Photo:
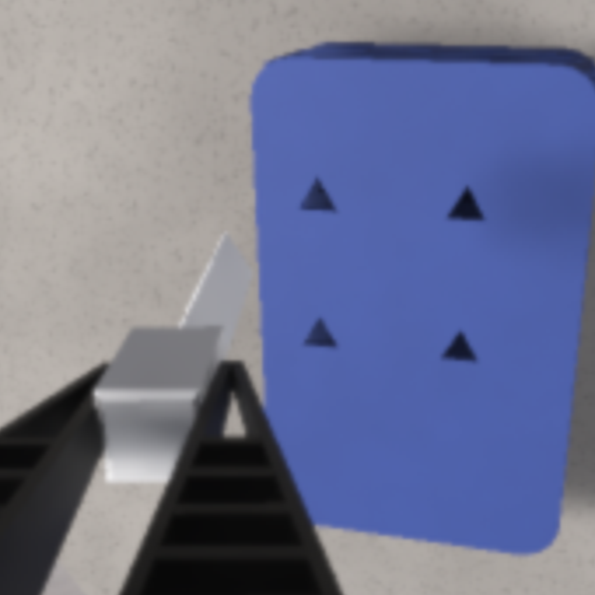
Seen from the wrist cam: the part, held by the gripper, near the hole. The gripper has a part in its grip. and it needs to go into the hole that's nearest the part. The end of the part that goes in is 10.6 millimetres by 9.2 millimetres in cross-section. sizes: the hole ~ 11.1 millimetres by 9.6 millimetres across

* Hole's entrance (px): [317, 198]
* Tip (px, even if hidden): [228, 258]
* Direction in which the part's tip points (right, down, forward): [0.00, -0.41, 0.91]
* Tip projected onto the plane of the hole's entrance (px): [317, 184]
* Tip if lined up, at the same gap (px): [229, 276]
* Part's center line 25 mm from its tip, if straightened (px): [179, 298]
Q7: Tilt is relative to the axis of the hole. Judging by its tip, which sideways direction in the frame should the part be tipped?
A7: Right
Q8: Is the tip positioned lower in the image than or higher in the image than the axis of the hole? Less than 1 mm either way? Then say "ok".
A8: Higher
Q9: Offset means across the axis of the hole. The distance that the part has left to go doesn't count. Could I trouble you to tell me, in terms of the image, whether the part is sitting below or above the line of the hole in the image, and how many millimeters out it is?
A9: Above, 4.2 mm
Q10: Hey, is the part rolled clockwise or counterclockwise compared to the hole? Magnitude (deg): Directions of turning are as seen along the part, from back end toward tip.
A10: Counterclockwise, 1°
